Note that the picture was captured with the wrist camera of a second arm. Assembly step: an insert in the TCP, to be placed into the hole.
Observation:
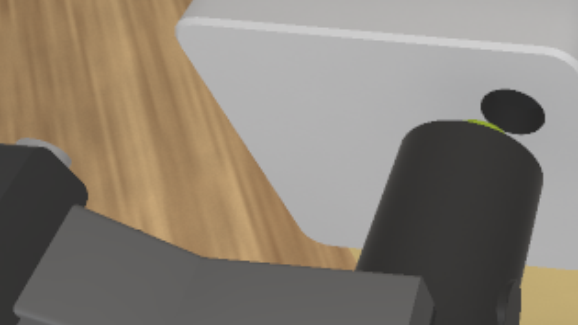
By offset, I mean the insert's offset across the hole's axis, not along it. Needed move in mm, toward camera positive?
1.4 mm
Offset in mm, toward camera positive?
-1.4 mm
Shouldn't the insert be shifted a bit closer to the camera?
Yes
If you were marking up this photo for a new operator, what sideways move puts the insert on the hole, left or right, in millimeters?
Right, 3.6 mm
